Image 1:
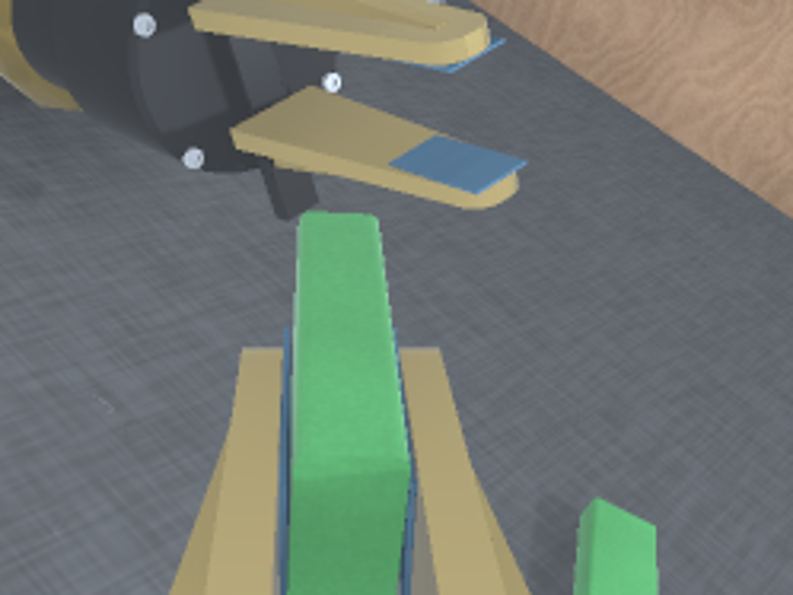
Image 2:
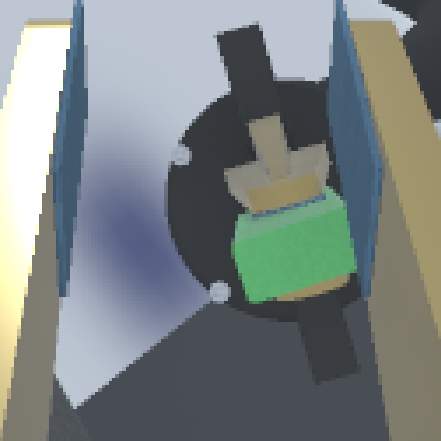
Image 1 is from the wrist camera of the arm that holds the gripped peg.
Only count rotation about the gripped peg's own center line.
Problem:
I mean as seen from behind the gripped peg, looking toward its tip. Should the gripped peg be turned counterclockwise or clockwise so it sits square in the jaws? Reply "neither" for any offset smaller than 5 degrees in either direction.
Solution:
neither
